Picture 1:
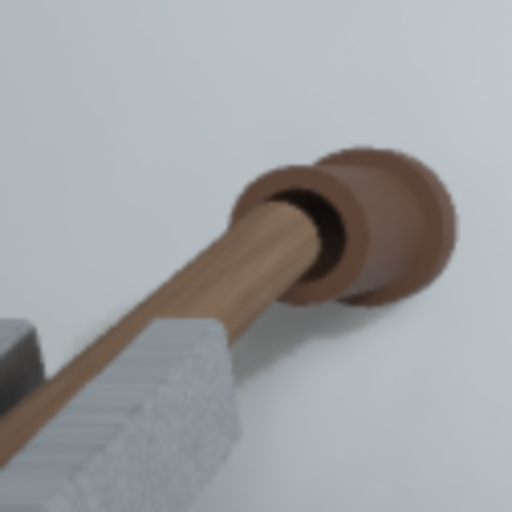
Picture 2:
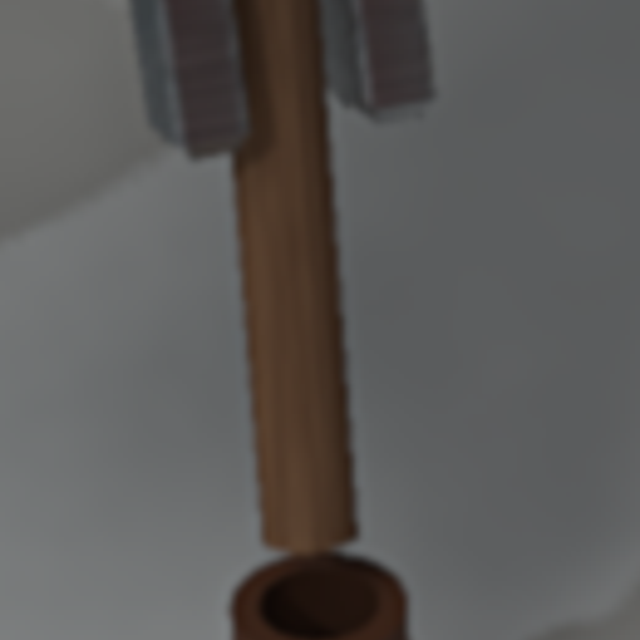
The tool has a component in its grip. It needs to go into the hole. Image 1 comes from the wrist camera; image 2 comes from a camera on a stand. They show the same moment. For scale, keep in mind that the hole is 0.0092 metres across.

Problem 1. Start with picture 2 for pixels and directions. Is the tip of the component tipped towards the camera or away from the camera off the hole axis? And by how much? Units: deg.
towards, 18.2°
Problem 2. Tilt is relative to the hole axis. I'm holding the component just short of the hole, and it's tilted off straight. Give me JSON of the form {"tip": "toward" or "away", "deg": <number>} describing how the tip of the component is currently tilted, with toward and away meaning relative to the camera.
{"tip": "toward", "deg": 18.2}
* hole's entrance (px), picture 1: (298, 236)
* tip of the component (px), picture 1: (279, 239)
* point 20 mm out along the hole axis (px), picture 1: (217, 246)
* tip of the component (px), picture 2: (310, 538)
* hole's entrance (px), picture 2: (318, 604)
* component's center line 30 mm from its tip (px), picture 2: (279, 133)
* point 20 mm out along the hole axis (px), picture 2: (306, 379)
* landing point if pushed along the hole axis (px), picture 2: (314, 604)
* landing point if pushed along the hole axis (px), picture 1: (302, 236)
